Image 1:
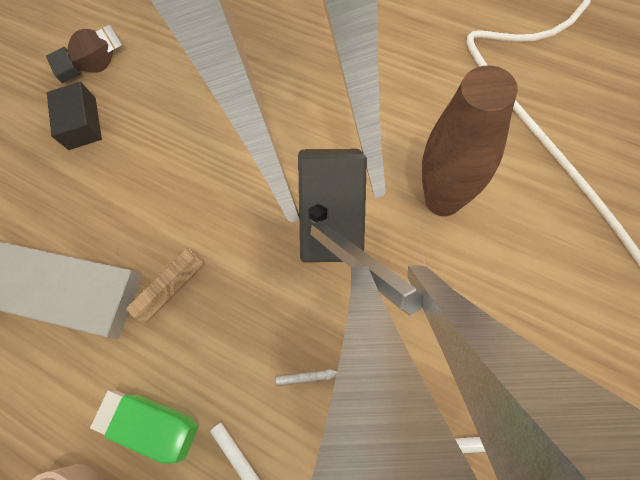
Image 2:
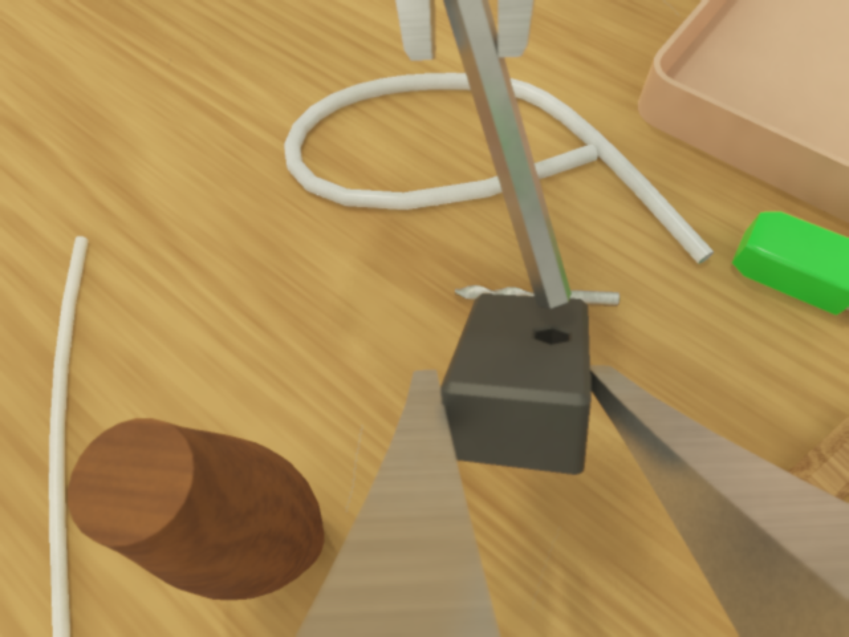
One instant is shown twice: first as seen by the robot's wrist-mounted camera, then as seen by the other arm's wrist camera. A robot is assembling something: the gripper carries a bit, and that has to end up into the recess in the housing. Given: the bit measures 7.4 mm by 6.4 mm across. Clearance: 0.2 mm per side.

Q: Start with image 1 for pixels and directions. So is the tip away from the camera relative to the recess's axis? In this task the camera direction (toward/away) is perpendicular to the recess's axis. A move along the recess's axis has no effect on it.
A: Yes

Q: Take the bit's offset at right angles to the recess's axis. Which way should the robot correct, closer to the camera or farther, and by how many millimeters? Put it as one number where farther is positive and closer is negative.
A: -4.5 mm

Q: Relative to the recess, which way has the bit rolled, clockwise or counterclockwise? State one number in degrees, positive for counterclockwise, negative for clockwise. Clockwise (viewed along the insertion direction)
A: -10.5

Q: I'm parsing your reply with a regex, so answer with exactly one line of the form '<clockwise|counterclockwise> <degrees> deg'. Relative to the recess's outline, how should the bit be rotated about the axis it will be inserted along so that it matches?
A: counterclockwise 10.5 deg

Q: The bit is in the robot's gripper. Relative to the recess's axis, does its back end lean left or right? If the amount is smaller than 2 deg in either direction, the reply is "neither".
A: Right

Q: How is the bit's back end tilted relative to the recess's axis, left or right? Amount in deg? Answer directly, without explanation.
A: 18.0 deg right

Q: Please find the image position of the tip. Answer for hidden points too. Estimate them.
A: x=318, y=229

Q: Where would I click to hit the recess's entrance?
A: x=318, y=214

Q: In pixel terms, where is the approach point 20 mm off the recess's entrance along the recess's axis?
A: x=320, y=230

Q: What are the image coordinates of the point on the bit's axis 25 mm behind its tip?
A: x=344, y=249

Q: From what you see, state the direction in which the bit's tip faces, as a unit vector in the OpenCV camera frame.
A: [-0.35, -0.29, 0.89]

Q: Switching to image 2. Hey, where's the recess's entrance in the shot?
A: x=551, y=334

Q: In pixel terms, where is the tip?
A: x=555, y=301

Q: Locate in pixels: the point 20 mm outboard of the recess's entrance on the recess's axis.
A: x=557, y=239

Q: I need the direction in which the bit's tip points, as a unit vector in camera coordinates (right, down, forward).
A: [0.34, 0.87, 0.36]

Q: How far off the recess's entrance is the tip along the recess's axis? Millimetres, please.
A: 5.2 mm

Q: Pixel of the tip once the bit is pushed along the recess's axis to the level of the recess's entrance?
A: x=553, y=324

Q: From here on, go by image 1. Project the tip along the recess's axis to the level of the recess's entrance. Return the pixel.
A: x=317, y=225

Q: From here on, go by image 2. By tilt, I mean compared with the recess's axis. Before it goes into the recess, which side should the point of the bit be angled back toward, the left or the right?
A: It should be angled back toward the left.

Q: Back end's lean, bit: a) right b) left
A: b
